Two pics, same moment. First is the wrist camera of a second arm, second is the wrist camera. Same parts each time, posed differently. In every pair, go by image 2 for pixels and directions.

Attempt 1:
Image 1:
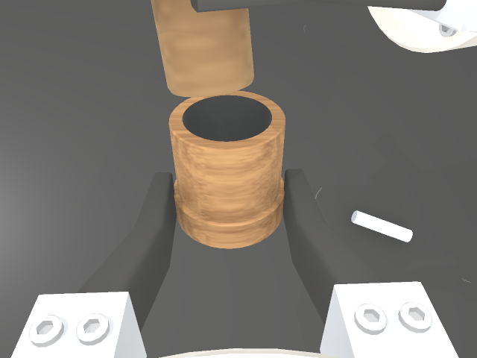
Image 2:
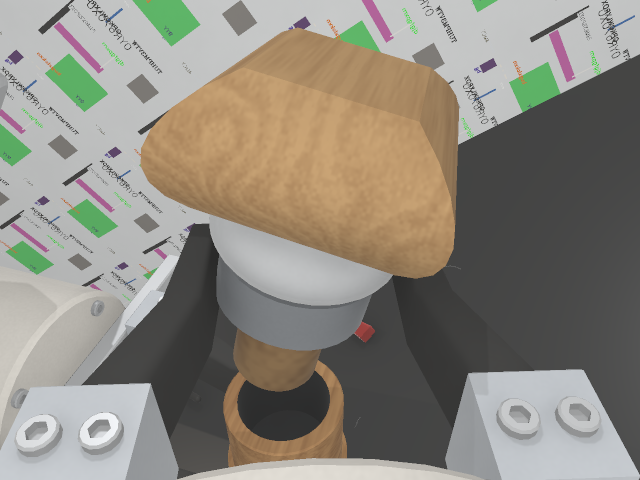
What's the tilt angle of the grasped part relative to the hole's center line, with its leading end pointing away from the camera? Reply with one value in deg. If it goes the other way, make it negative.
-0.3
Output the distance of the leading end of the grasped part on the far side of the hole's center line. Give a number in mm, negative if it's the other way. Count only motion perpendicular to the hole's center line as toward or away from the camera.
+5
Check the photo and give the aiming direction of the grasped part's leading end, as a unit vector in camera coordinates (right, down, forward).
[-0.22, 0.79, 0.57]
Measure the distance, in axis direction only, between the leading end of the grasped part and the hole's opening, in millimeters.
11 mm

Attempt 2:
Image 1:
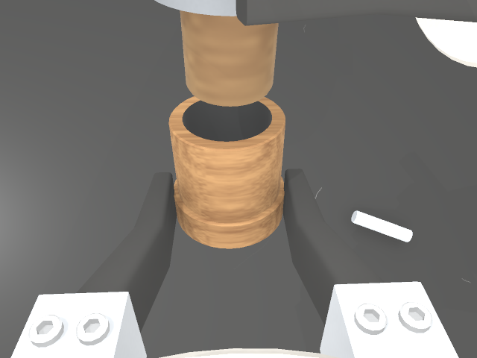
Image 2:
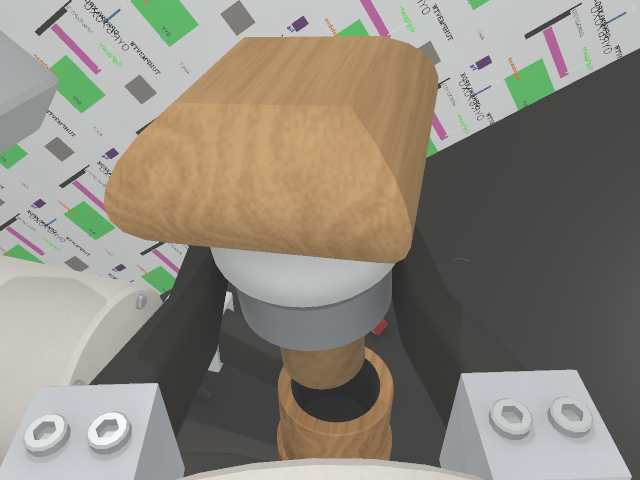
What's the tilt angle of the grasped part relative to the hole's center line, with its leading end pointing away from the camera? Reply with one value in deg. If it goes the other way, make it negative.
+0.3
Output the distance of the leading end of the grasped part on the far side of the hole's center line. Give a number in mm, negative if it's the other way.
0
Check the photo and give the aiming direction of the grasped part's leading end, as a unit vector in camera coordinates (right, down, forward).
[0.08, 0.78, 0.62]
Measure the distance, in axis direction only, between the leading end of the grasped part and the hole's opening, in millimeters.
11 mm

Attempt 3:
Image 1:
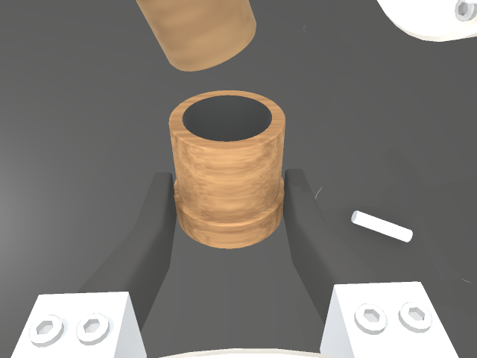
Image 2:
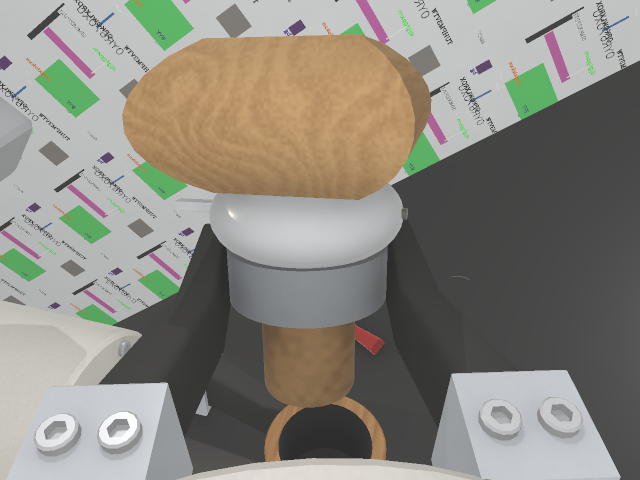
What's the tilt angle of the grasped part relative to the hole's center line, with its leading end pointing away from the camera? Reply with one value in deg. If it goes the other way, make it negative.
-20.8
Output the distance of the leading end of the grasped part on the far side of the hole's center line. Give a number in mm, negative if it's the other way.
+4
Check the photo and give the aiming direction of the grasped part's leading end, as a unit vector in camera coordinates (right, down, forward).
[0.01, 0.95, 0.31]
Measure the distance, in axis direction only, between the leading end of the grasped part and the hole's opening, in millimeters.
21 mm
